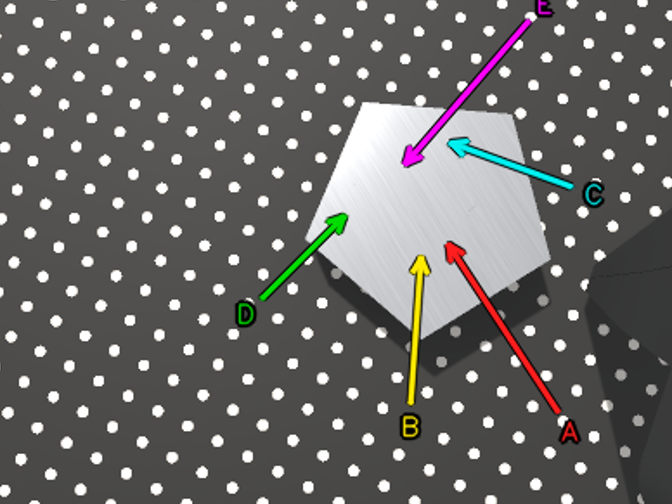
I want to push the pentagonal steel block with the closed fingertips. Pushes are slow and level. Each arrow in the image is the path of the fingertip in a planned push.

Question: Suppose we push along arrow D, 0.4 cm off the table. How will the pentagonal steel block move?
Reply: It slides, and turns clockwise by about 20° (seen from above).
